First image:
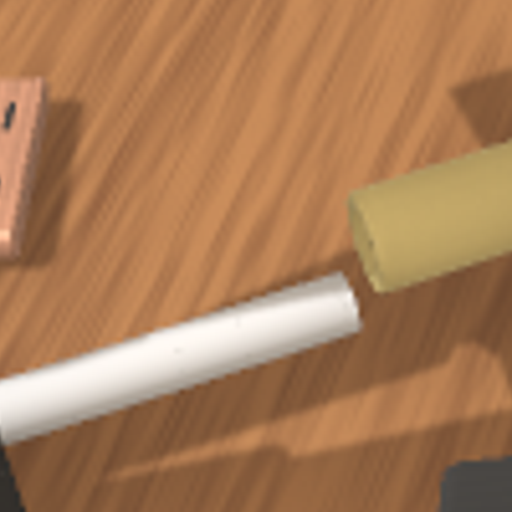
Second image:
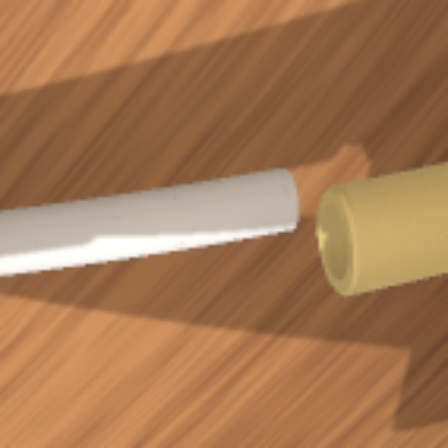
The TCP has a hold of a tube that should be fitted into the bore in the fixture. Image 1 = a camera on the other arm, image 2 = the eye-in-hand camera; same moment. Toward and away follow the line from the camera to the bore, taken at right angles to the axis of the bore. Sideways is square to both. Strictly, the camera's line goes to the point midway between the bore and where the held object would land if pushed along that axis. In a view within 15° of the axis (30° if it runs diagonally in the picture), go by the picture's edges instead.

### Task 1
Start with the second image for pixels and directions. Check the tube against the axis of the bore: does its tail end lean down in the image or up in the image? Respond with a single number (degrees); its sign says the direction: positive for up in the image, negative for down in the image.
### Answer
0
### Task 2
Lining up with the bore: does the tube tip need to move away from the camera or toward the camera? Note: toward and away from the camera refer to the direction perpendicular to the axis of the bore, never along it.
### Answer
toward
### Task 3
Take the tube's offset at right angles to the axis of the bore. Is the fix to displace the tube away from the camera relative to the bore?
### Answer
No
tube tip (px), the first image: (349, 301)
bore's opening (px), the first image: (363, 243)
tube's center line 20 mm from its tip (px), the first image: (183, 355)
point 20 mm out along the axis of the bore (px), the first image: (193, 298)
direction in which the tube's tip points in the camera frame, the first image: [0.92, -0.28, 0.28]
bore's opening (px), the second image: (334, 242)
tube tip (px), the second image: (288, 198)
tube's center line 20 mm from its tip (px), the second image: (116, 227)
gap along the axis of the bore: 2.5 mm
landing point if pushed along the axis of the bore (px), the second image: (308, 194)
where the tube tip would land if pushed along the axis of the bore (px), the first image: (370, 294)
